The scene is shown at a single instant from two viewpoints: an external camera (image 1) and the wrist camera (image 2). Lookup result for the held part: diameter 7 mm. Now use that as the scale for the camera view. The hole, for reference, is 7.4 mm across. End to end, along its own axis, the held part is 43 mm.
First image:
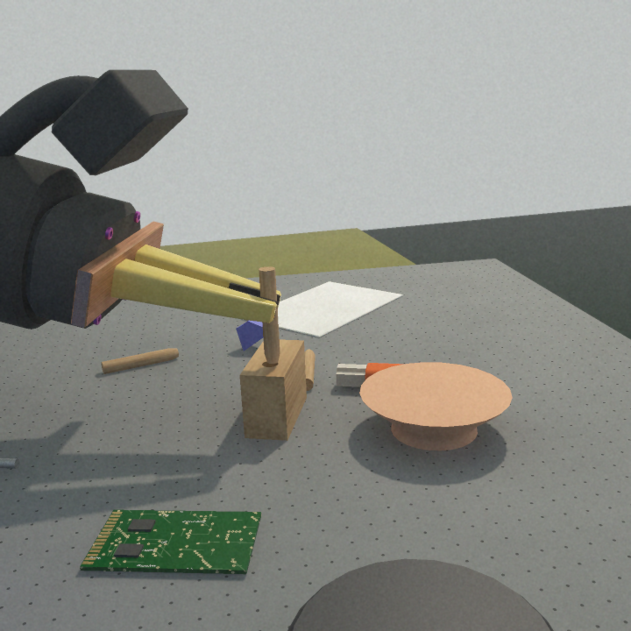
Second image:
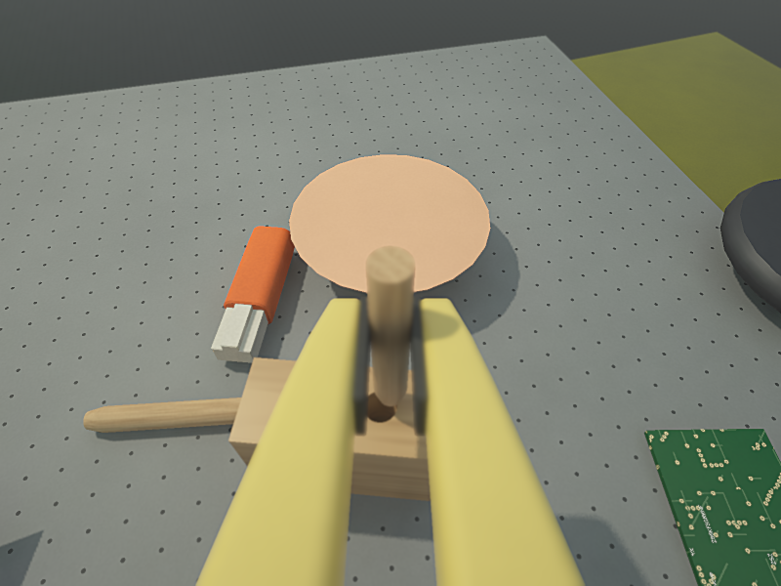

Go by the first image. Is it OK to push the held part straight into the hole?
Not yet. Shift the held part 1 mm left and 2 mm away from the camera. Then guide it straight in.
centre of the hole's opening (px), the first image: (270, 363)
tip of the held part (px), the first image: (272, 361)
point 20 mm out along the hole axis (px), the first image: (267, 321)
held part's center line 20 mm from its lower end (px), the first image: (270, 319)
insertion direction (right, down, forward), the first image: [0.04, 0.94, 0.33]
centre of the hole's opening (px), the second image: (380, 406)
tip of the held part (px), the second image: (390, 395)
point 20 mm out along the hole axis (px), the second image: (378, 360)
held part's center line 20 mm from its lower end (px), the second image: (390, 346)
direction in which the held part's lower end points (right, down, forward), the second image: [0.00, 0.61, 0.79]
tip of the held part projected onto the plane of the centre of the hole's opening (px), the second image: (390, 399)
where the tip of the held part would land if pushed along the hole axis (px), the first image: (272, 365)
